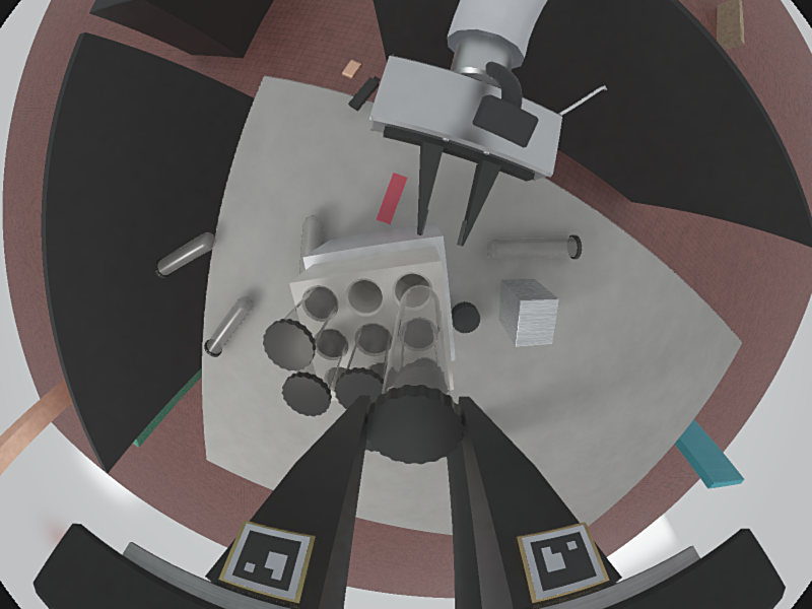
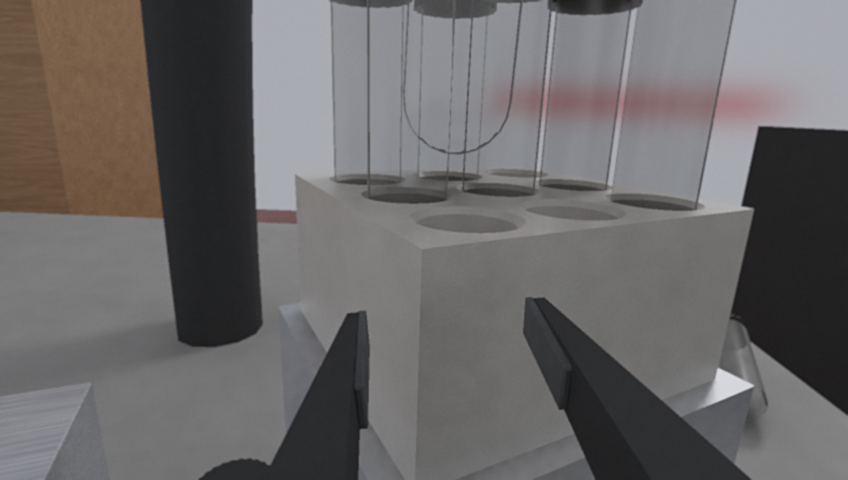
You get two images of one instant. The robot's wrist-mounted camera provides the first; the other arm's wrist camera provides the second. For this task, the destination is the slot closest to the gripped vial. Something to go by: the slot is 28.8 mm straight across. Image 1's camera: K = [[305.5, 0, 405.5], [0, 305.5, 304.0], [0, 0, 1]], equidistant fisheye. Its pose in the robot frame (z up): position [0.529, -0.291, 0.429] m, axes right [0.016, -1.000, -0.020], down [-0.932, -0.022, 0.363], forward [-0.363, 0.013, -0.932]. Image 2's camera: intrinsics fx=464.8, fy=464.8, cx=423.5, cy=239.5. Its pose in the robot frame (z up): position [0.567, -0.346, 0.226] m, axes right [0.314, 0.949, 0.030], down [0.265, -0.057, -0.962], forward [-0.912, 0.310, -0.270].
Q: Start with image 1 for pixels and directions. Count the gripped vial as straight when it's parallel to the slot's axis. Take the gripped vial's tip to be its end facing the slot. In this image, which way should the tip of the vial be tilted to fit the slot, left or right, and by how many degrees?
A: Left, 2.1 degrees
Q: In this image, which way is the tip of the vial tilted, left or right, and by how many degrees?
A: Right, 2.1 degrees
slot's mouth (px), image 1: (412, 291)
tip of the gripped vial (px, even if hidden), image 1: (420, 298)
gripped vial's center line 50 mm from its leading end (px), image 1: (419, 327)
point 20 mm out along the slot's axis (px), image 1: (412, 300)
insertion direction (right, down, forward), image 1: [0.02, -0.36, 0.93]
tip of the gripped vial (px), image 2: (452, 153)
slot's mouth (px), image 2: (467, 218)
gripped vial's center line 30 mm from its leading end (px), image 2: (462, 31)
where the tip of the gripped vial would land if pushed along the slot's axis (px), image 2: (449, 219)
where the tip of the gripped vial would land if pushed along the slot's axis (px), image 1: (419, 290)
